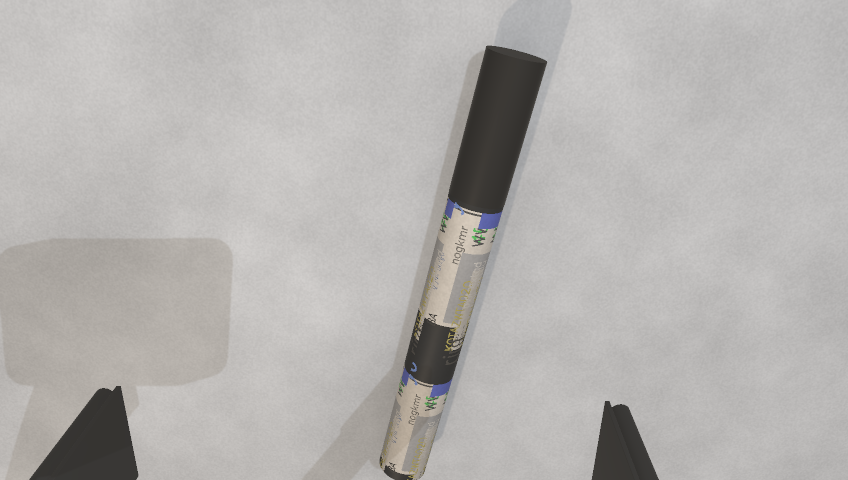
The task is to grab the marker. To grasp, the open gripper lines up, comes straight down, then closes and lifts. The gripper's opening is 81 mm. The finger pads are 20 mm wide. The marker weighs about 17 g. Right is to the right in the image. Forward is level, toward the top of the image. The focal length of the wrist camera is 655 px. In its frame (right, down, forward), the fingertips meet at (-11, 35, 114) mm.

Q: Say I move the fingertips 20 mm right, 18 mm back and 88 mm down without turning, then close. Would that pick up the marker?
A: Yes

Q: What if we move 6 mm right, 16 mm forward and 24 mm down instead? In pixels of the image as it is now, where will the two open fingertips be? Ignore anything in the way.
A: (199, 284) and (611, 296)

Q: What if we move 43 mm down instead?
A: (209, 307) and (555, 317)

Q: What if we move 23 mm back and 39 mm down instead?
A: (217, 399) and (551, 410)
